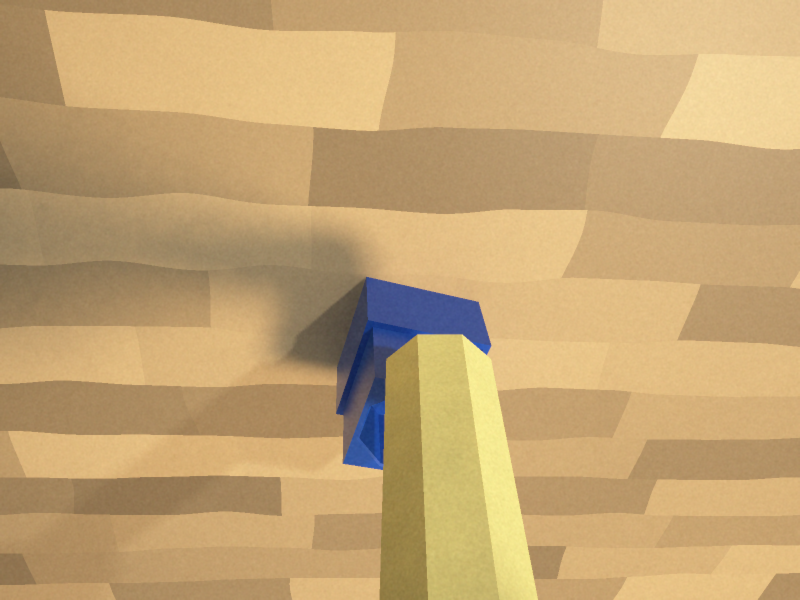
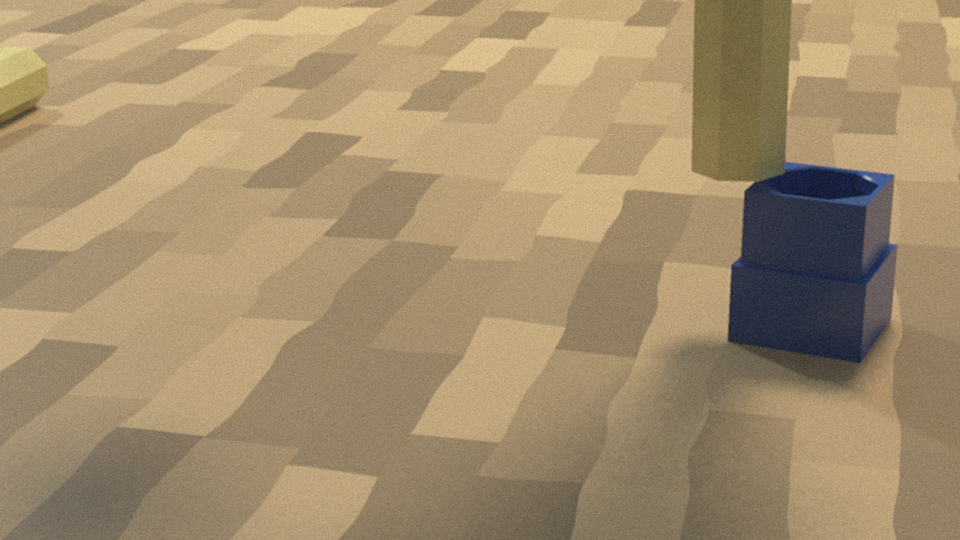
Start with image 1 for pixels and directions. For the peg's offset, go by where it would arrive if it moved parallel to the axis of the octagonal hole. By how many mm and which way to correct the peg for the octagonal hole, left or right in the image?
7.4 mm left
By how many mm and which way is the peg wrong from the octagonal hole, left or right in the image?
7.4 mm right
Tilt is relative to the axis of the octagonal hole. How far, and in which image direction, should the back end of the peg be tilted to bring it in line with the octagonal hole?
3° to the right
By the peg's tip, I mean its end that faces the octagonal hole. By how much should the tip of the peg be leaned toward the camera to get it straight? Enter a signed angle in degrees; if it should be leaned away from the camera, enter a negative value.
2°
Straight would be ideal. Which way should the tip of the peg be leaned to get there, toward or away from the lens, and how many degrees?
Toward the lens, 2°
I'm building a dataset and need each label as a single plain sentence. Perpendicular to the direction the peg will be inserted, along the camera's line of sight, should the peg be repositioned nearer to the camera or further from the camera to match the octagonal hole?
It should be repositioned further from the camera.
